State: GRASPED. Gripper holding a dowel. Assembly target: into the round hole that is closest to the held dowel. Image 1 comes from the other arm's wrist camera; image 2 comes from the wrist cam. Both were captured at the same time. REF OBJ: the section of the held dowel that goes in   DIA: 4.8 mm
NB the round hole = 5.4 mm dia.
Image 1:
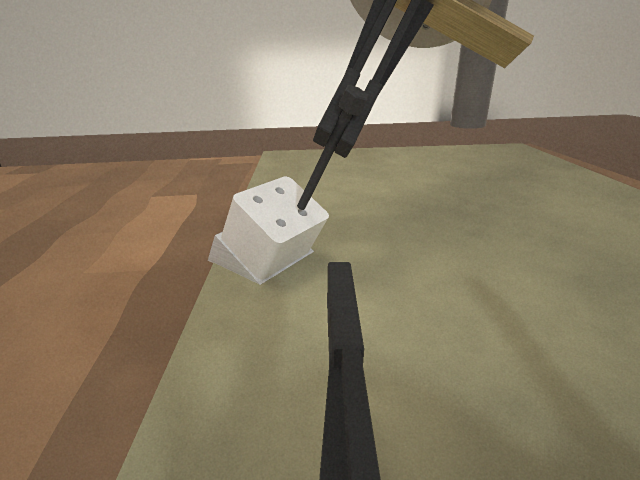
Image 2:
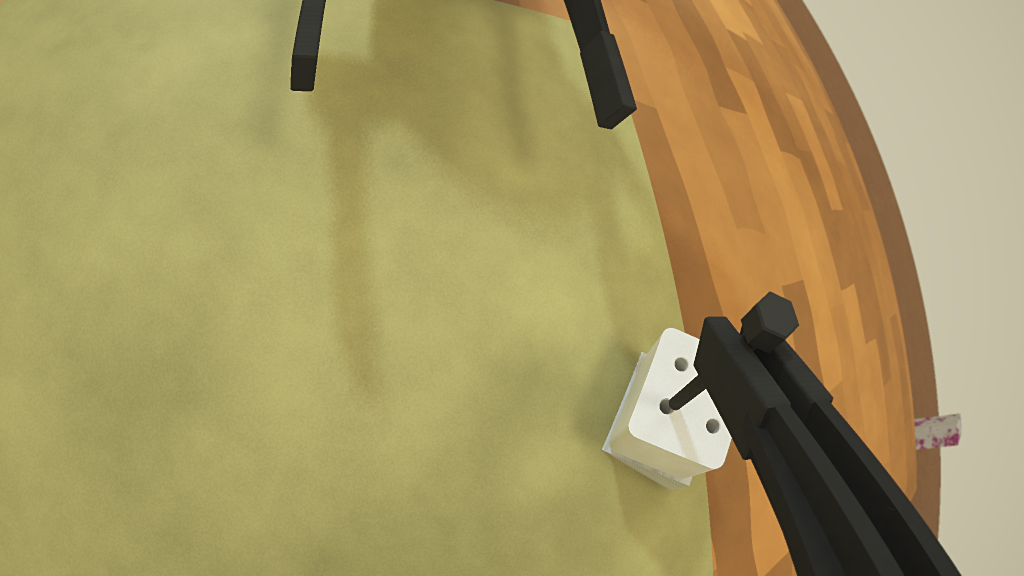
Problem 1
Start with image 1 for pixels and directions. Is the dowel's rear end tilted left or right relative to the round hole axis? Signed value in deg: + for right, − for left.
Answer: 0
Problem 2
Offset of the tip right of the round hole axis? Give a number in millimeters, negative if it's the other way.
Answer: -2.0
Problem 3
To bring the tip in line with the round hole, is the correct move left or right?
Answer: Right
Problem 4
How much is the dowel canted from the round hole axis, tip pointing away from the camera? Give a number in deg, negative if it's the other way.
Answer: 0
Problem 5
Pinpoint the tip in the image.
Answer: [300, 207]
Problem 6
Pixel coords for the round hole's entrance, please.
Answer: [302, 212]
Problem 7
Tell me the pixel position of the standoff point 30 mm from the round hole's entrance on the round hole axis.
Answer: [323, 170]
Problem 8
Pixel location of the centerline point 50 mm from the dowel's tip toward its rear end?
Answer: [338, 130]
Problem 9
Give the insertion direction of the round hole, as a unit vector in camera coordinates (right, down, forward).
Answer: [-0.38, 0.64, 0.67]
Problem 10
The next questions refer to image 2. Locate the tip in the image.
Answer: [674, 404]
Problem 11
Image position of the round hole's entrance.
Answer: [667, 406]
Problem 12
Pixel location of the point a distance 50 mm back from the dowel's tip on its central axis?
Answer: [740, 349]
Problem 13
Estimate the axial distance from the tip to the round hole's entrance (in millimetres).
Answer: 2.3 mm
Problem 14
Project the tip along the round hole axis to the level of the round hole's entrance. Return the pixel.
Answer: [672, 405]
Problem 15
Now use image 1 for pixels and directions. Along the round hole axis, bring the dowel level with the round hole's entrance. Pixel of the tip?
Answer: [299, 210]
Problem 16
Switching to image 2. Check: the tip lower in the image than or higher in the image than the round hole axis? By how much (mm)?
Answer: Higher, 0.1 mm
